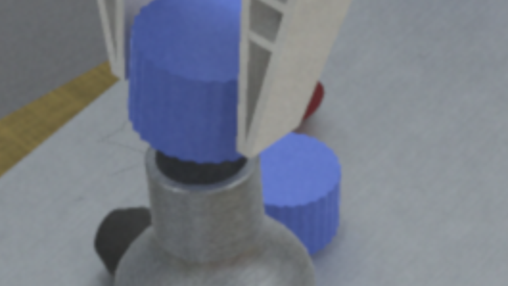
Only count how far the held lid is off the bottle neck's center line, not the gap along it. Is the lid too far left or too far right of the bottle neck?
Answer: right
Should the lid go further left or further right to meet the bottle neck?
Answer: left
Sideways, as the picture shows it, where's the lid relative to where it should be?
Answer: Too far right
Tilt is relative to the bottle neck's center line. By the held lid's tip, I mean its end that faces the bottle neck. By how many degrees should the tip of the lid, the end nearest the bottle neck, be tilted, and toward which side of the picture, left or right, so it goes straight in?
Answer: 7.7° to the right
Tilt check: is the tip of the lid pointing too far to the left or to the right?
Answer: left
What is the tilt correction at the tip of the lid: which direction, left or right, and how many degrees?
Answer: Right, 7.7°
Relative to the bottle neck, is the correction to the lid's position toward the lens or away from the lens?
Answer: Away from the lens
